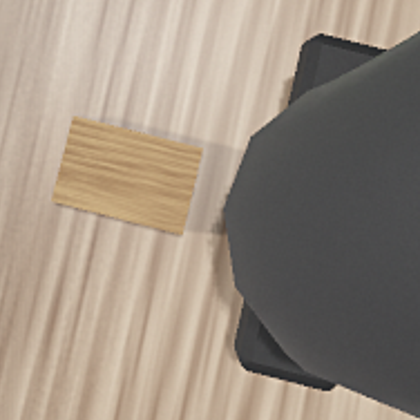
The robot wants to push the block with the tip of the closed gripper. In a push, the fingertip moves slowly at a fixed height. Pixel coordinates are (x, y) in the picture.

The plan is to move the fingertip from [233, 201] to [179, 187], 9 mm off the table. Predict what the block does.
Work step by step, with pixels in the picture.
In the picture, it goes mostly left.
The center of mass is at [127, 173].
The push's line passes through the center of mass.
Pushing left, through the center of mass, slides it with almost no turn.
Answer: It slides along with almost no turn.
